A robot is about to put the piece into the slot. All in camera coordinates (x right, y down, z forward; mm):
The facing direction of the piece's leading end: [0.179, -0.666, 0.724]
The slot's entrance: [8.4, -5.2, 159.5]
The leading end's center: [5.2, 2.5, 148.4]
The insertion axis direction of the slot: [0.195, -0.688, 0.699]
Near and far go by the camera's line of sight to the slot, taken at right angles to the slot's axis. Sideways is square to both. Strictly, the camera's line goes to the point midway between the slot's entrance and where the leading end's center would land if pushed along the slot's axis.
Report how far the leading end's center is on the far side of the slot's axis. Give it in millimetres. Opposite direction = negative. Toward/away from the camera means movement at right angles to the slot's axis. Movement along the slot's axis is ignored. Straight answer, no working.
-2.1
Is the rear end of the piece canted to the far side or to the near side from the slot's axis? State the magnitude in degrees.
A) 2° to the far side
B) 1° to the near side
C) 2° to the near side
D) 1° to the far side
C
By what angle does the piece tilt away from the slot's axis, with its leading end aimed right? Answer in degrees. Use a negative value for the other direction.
-1
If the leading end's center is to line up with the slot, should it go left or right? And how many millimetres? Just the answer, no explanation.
right, 0.8 mm
